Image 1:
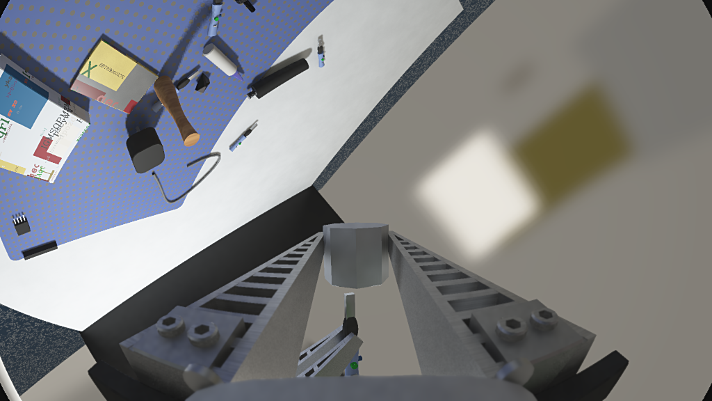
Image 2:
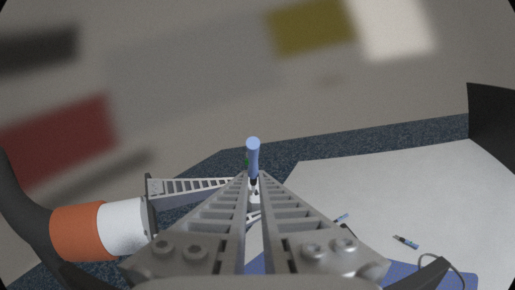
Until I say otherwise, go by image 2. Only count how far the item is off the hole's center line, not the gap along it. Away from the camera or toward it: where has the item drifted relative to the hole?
Toward it
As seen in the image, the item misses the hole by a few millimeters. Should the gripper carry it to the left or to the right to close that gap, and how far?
To the right, 2.4 mm
